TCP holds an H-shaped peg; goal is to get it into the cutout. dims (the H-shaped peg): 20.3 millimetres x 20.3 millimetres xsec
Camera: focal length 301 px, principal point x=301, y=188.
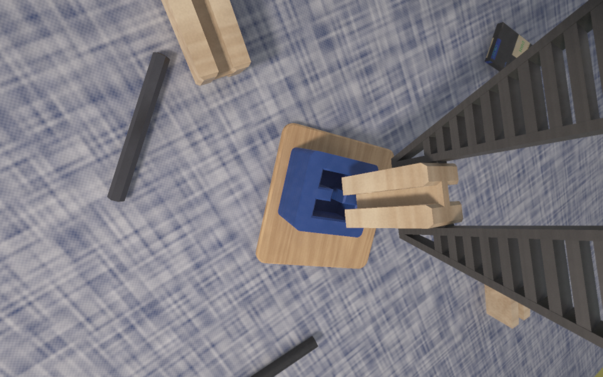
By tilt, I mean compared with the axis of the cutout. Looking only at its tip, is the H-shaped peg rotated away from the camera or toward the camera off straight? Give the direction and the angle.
Toward the camera, 5.8°

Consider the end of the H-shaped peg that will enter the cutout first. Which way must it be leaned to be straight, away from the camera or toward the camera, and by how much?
Away from the camera, 5.8°

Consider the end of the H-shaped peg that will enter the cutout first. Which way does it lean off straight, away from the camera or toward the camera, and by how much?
Toward the camera, 5.8°

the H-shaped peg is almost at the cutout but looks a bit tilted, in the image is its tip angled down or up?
its tip is angled down.

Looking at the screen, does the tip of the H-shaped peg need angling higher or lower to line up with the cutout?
Higher

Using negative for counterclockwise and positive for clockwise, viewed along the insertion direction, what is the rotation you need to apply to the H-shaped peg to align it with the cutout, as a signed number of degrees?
+11.0°

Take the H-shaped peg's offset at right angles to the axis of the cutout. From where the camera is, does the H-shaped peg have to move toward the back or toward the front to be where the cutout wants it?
front

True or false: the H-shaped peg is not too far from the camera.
False

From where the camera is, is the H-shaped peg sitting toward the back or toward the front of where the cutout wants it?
back
